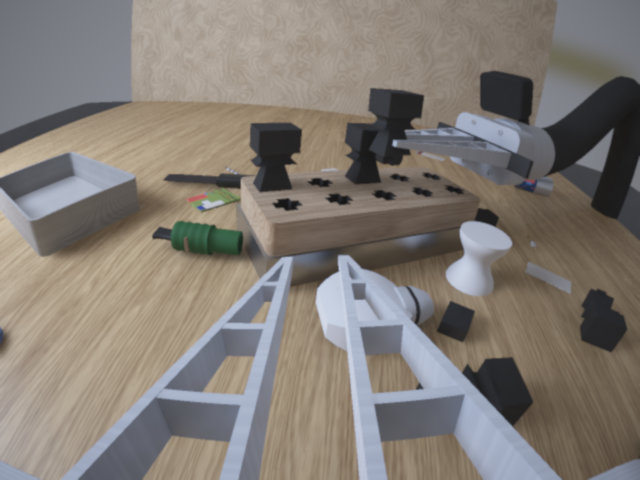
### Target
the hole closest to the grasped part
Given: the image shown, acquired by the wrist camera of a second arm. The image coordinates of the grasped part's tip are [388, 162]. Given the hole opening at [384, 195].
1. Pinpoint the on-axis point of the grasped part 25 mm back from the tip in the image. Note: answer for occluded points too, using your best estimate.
[392, 131]
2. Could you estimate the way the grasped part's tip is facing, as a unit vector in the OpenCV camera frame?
[-0.06, 0.87, 0.50]
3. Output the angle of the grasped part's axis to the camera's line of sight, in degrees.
74
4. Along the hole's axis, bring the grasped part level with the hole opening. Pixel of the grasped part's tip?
[382, 194]
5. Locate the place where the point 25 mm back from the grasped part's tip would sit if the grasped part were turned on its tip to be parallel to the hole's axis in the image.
[394, 131]
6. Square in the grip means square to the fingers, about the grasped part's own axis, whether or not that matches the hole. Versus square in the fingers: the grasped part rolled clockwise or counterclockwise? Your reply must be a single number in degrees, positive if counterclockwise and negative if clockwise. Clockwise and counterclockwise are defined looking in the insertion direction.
0
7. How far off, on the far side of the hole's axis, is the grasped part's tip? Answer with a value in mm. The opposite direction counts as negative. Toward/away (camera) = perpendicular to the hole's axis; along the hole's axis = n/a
1.7
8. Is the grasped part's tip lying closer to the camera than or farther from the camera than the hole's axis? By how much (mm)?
1.7 mm farther
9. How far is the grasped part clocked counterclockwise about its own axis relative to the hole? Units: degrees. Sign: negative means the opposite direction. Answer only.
2
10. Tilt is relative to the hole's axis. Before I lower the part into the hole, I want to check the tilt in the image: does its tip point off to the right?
Yes
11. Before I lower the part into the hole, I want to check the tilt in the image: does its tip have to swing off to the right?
No
